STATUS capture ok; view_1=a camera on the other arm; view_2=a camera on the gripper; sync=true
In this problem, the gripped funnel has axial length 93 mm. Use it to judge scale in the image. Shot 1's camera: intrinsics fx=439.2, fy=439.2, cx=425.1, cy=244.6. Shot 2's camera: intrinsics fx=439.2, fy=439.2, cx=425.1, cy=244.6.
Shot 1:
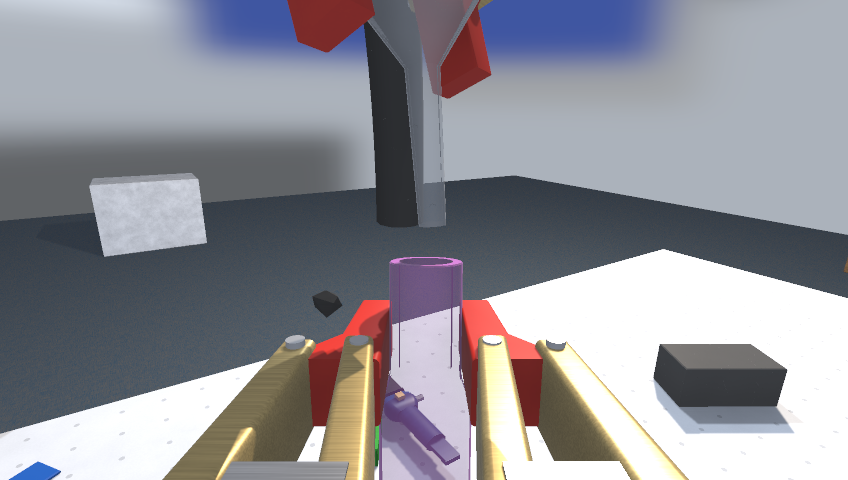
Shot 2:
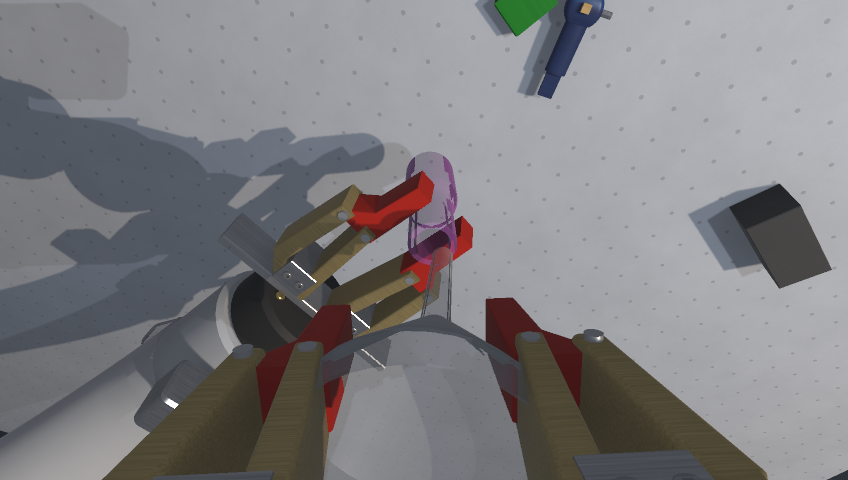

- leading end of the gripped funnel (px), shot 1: x=432, y=225
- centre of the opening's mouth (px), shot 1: x=426, y=261
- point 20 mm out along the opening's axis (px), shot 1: x=426, y=192
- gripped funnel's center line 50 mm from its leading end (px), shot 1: x=421, y=49
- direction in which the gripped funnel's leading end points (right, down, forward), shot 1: [0.07, 0.98, 0.16]
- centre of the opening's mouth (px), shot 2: x=432, y=244
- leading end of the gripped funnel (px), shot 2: x=442, y=255
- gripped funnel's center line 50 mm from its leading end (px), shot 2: x=433, y=337
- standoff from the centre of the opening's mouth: 10.3 mm
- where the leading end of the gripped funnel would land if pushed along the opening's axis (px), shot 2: x=441, y=242
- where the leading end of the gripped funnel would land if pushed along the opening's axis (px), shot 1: x=432, y=259

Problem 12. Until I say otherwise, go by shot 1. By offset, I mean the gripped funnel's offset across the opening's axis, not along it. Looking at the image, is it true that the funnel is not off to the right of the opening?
No

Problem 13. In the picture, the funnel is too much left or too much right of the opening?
Too much right

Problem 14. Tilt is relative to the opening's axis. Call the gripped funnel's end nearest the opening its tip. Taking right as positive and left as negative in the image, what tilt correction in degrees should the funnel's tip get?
-4°

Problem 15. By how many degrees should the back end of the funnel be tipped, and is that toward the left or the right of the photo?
4°, toward the right.

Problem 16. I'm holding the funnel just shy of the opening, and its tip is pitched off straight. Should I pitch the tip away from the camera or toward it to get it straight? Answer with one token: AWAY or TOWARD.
TOWARD

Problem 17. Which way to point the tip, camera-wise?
Toward the camera.

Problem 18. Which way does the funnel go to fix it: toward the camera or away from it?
Toward the camera, 3.7 mm.

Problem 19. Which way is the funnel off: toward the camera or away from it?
Away from the camera, 3.7 mm.
